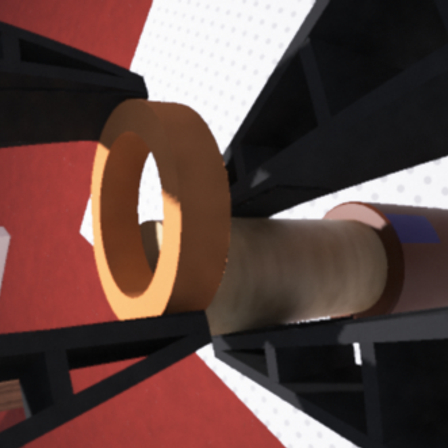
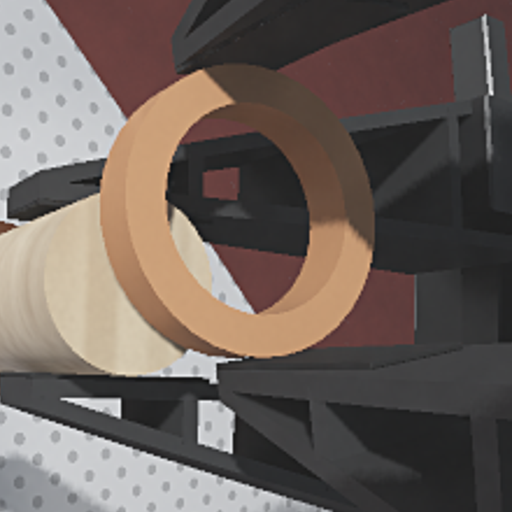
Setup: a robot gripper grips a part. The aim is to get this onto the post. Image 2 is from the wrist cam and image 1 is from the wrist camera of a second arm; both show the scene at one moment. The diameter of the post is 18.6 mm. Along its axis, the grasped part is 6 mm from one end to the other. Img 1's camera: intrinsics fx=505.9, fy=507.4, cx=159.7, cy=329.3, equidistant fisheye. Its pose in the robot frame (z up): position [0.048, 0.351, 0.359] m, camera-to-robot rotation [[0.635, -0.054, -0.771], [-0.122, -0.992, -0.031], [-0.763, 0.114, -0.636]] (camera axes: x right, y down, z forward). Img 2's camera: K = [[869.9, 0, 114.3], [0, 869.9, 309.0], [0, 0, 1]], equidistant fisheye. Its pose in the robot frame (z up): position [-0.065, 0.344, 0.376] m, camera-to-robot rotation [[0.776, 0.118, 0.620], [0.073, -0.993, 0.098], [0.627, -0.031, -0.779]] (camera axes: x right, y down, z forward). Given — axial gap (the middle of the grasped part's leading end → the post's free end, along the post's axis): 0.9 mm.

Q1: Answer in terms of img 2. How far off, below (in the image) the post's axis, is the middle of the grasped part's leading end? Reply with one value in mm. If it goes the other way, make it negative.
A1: -4.1

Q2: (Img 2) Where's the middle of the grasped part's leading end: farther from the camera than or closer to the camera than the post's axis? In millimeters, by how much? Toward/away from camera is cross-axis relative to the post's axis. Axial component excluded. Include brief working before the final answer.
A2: Img 2: leading end at (228, 216), post at (132, 281)
Img 1: leading end at (170, 213), post at (151, 281)
Let g be the gap along the axis, d the offset away from img 2's camera, and s the offset downward in img 2
s ≈ -4.1 mm
In img 2 it looks 11.2 mm out along the axis: 0.46 g + 0.89 d + 0.05 s = 11.2
In img 1 it looks -3.4 mm out along the axis: 0.9 g - 0.4 d - 0.18 s = -3.4
Solving: g = 0.9 mm, d = 12.4 mm
Answer: farther, 12.4 mm

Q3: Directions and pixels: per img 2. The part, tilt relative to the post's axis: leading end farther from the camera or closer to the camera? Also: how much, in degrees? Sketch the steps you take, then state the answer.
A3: If it were straight, the part would be seen about 35° from end-on
It's seen about 33° from end-on
Its back end leans 35 - 33 = 2° closer to the camera, so its leading end points farther from the camera
Answer: farther, 2°
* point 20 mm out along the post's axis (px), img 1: (19, 295)
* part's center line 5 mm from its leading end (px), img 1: (135, 214)
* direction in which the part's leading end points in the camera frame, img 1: [0.90, -0.12, 0.41]
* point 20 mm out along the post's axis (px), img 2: (247, 259)
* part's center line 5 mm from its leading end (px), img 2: (254, 209)
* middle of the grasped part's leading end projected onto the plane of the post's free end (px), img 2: (223, 218)
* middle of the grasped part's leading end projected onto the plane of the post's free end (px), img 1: (176, 213)

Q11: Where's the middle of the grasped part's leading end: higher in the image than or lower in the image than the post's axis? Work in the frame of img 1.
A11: higher

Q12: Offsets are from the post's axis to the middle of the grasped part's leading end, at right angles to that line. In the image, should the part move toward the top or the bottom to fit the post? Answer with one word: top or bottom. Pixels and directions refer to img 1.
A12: bottom
